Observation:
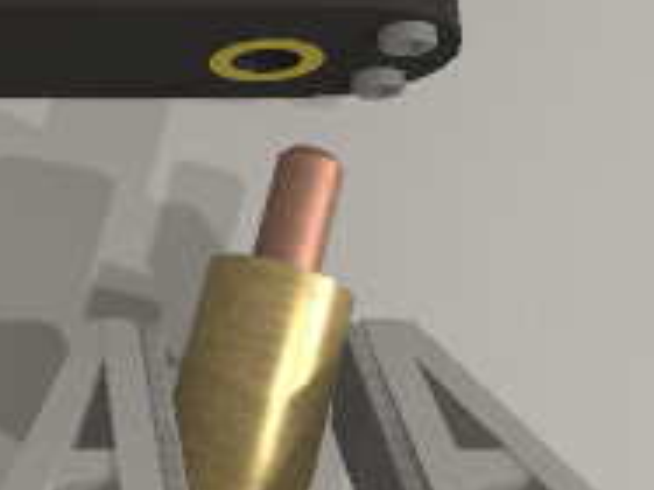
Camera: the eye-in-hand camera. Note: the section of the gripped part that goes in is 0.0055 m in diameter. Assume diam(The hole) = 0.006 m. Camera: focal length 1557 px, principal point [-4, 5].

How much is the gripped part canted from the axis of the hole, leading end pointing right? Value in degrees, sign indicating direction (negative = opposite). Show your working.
Leading end at [313, 155]
20 mm back along its center line: [253, 391]
If it were straight, that would be at [334, 403]
The difference has a component of 79.9 px left
At about 13.13 px/mm, that's 79.9 / 13.13 = 6.1 mm
Its back end leans asin(6.1 / 20) = 18° that way, so its leading end points right
So: 18
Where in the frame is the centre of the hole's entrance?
[266, 60]
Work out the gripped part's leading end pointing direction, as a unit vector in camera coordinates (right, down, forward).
[0.31, -0.88, 0.36]
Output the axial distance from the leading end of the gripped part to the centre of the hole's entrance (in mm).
8.2 mm
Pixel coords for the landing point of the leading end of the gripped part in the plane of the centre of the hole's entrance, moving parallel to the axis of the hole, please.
[305, 61]
